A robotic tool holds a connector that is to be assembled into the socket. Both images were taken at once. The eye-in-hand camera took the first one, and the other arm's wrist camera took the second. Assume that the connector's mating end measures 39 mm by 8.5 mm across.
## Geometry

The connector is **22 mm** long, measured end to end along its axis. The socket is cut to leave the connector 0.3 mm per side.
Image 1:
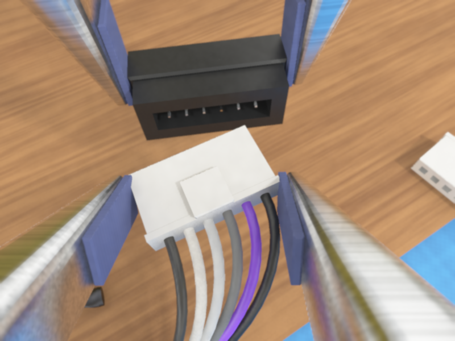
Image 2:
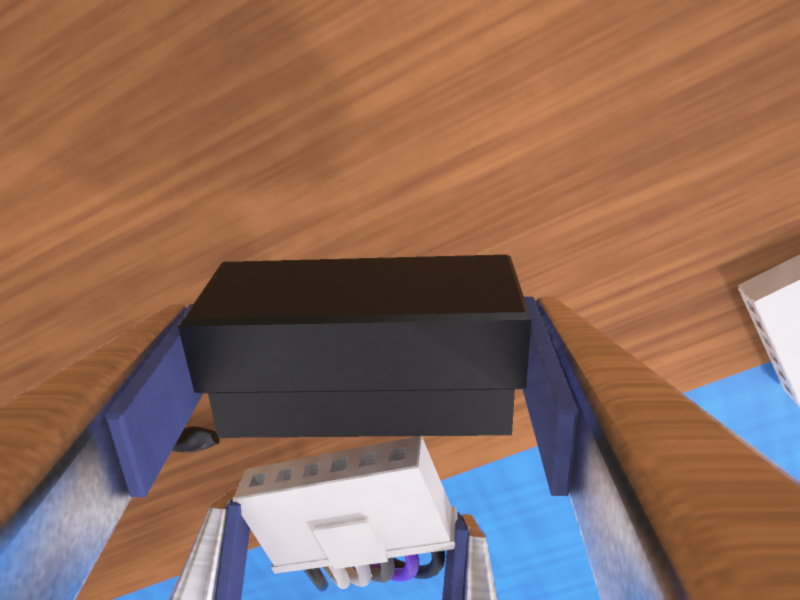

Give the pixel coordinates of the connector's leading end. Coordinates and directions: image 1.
(189,156)

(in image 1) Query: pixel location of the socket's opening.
(213,115)

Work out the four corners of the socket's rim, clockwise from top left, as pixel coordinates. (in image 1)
(152,113), (271,99), (269,116), (158,130)

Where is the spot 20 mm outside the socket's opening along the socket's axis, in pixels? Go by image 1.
(220,164)

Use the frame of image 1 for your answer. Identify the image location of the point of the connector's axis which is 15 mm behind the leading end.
(207,195)

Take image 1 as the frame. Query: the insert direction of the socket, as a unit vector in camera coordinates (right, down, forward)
[-0.12, -0.86, 0.50]

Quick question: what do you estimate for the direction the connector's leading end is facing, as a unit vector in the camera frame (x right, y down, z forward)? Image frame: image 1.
[-0.40, -0.78, 0.48]

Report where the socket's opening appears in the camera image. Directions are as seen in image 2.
(367,401)

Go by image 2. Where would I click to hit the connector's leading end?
(325,467)

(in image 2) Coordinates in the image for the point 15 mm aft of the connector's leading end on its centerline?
(352,519)

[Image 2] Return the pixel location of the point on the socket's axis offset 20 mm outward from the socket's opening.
(373,481)

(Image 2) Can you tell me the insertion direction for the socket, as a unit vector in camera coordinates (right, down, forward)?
[-0.05, -0.88, -0.47]

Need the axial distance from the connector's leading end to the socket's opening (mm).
15.8

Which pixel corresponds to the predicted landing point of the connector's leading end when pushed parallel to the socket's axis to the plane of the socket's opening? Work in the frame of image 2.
(316,402)

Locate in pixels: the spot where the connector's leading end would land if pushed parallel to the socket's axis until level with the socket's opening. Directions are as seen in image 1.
(186,117)

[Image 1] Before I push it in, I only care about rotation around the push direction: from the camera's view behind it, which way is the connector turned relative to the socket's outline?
Counterclockwise

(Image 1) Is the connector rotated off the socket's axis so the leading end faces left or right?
left

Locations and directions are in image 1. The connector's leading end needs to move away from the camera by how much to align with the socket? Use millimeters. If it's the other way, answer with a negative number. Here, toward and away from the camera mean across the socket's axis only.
0.2

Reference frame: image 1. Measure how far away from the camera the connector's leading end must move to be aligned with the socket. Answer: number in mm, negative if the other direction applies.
0.2

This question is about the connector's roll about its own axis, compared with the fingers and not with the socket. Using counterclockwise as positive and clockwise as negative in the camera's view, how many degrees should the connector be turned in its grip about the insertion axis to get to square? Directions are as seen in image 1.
-3°

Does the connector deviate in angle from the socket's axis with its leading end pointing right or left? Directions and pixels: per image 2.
left
